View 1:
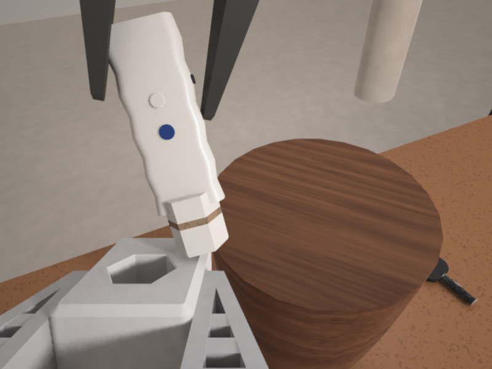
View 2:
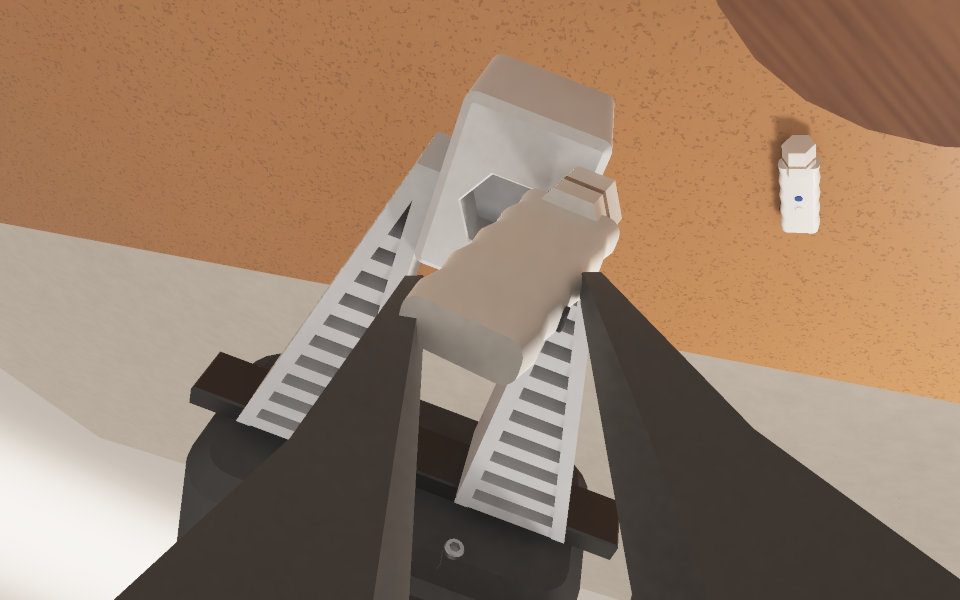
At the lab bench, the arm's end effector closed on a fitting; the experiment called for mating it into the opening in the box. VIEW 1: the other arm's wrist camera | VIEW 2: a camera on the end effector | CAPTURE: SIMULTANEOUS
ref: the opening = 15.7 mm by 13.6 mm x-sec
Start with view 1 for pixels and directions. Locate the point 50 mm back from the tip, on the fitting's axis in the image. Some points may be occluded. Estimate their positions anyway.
(142, 40)

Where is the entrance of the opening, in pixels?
(141, 267)

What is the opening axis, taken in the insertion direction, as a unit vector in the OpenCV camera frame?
[0.00, 0.98, 0.22]

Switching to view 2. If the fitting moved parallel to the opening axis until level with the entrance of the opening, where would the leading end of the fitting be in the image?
(587, 199)

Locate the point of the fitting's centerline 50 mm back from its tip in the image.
(471, 327)

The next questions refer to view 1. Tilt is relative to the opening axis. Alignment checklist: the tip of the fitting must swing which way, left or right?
left

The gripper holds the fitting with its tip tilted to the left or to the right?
The tip is tilted to the right.

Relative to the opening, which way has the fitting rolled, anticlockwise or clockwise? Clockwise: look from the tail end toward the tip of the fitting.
Anticlockwise

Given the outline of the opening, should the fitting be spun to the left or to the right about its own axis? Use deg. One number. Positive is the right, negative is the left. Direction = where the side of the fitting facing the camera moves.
-4

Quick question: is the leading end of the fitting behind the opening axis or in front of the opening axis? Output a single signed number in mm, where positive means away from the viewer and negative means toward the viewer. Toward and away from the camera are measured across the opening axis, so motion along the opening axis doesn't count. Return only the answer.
5.6

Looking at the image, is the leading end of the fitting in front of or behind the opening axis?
Behind

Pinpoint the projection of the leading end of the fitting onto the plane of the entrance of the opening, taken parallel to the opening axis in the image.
(203, 251)

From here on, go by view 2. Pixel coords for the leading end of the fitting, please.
(586, 202)

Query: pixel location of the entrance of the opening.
(500, 215)

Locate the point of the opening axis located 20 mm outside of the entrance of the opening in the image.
(482, 265)

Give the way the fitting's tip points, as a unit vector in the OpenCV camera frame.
[0.39, -0.40, 0.83]

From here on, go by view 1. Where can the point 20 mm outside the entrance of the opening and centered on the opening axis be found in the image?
(135, 182)

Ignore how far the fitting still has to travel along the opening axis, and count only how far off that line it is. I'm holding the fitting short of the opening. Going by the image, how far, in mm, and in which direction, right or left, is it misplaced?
14.8 mm, right

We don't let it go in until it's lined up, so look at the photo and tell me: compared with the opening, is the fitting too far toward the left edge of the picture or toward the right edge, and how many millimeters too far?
Toward the right edge, 14.8 mm

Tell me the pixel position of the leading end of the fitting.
(203, 245)
